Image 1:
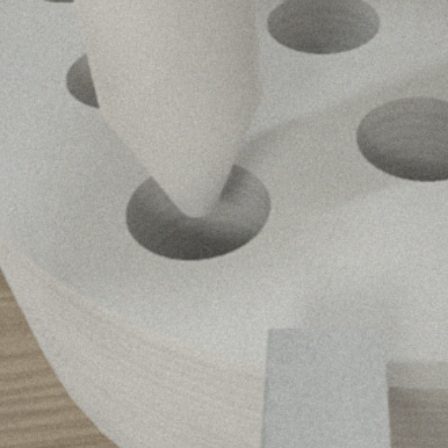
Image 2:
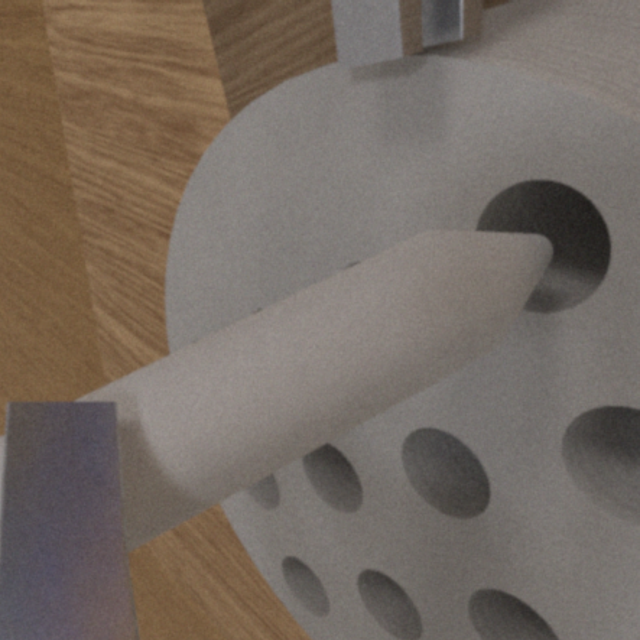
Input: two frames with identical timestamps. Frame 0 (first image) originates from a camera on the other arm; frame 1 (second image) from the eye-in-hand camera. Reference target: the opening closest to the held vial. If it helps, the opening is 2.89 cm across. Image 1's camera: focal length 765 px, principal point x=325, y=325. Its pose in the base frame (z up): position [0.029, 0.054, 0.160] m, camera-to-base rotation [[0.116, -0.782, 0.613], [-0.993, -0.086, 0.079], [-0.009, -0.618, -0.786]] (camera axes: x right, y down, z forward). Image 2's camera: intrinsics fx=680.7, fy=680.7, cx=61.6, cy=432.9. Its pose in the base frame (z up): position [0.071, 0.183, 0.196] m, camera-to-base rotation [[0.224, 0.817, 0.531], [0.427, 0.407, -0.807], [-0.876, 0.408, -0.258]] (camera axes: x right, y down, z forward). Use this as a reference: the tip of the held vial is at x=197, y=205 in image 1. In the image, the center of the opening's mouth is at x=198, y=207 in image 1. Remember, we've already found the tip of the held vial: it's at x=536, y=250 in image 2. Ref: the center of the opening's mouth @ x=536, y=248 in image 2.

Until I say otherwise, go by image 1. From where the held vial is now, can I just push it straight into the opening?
Yes. It's lined up and straight, so slide it straight in.
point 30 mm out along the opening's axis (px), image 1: x=173, y=75
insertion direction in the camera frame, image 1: [0.01, 0.62, 0.79]
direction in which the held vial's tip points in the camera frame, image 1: [-0.01, 0.65, 0.76]
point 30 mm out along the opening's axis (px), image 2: x=432, y=299
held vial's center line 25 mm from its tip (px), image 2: x=448, y=296
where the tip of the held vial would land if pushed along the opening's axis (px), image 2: x=537, y=249
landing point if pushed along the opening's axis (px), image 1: x=197, y=206
